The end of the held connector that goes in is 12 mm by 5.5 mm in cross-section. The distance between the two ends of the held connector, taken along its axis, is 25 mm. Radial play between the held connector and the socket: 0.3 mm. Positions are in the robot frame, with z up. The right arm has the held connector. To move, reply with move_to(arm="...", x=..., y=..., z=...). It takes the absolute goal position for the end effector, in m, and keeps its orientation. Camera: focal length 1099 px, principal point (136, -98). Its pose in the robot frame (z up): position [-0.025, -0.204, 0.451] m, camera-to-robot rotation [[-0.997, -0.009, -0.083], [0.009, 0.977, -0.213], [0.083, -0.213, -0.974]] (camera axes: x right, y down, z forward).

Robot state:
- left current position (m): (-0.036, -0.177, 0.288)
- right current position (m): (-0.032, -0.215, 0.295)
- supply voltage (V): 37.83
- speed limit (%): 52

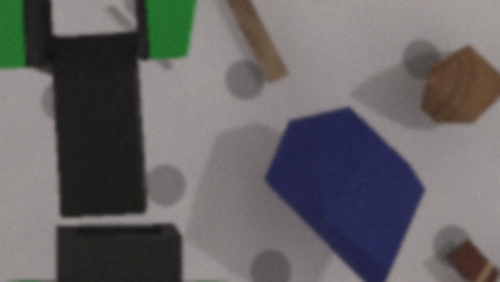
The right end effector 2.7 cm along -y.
move_to(arm="right", x=-0.032, y=-0.242, z=0.295)
